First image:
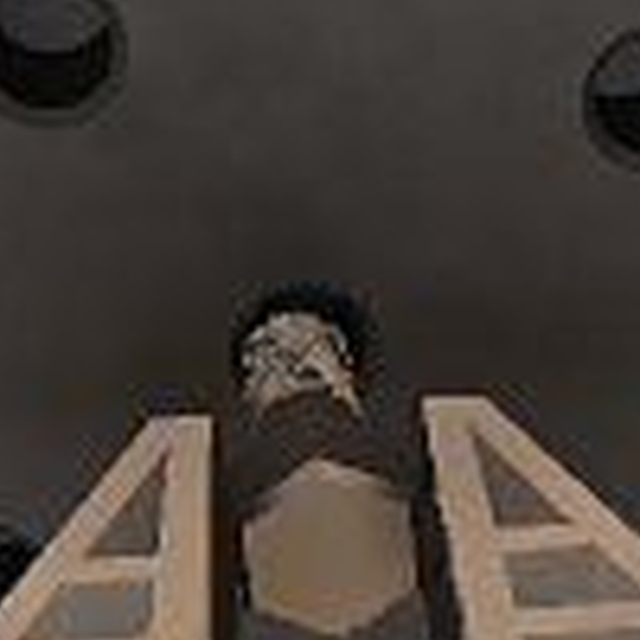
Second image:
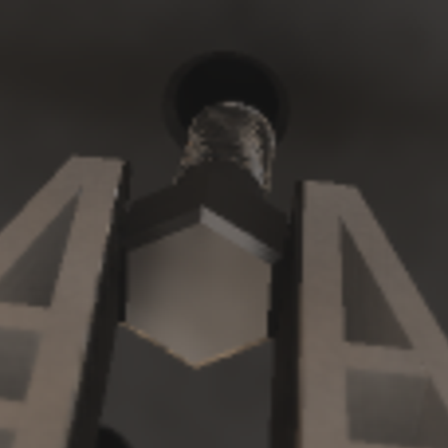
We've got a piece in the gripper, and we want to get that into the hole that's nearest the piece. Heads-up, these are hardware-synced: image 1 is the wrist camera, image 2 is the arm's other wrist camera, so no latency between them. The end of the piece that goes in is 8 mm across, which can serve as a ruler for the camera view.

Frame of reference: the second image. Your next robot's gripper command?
Tilt the piece's tail end 2° away from the camera, pivoting on its tip. Shift the piece 0.0011 m left and 0.0013 m towards the camera. Then push it straight in.
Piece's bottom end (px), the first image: [294, 355]
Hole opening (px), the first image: [306, 352]
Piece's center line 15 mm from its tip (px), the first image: [312, 456]
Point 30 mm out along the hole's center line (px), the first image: [340, 552]
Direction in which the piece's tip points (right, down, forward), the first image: [-0.08, -0.48, 0.87]
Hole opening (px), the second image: [225, 109]
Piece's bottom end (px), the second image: [232, 139]
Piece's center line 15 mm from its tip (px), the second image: [215, 216]
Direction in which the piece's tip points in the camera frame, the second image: [0.17, -0.47, 0.87]
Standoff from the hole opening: 0.0031 m
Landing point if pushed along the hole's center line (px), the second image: [235, 124]
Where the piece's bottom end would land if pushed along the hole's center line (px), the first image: [291, 338]

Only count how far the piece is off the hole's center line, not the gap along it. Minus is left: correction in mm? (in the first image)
0.9 mm

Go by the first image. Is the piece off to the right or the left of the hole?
It's off to the left.
